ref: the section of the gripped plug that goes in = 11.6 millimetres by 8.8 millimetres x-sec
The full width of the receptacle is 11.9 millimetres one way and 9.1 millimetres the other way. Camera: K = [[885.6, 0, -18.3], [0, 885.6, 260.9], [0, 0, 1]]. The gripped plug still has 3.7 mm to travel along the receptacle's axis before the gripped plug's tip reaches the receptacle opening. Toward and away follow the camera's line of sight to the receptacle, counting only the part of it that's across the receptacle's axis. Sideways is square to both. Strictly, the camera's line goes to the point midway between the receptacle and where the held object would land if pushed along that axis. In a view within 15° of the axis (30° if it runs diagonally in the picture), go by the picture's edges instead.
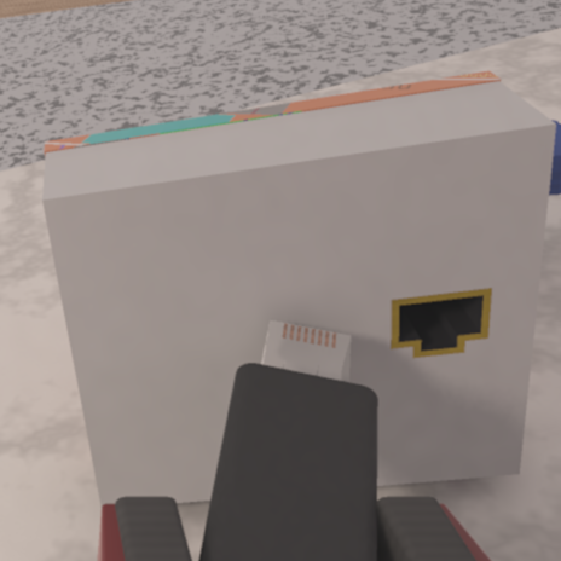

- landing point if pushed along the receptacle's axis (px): (300, 329)
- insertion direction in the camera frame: [0.09, -0.49, 0.87]
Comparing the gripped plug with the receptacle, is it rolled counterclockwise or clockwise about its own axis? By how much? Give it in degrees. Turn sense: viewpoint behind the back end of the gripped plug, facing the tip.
clockwise, 11.7°
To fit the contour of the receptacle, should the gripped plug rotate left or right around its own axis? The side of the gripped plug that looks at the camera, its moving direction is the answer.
left
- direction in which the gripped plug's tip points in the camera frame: [0.35, -0.55, 0.76]
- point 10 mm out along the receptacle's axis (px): (465, 357)
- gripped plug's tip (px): (306, 343)
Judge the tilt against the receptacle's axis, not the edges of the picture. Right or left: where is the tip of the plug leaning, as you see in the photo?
right
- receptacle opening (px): (440, 319)
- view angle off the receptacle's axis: 38.5°
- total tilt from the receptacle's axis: 16.3°
